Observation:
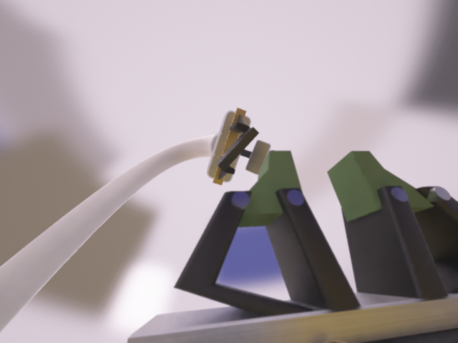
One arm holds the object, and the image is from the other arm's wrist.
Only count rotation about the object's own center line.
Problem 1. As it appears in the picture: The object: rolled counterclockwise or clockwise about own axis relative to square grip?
Clockwise
